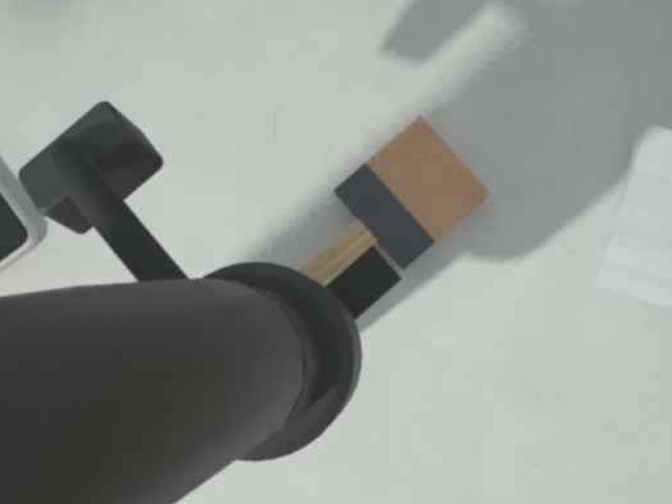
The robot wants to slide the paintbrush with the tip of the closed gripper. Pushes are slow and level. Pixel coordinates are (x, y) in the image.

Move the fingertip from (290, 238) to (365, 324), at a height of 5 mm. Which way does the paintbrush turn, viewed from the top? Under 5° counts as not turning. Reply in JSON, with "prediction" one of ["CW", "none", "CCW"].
{"prediction": "CCW"}
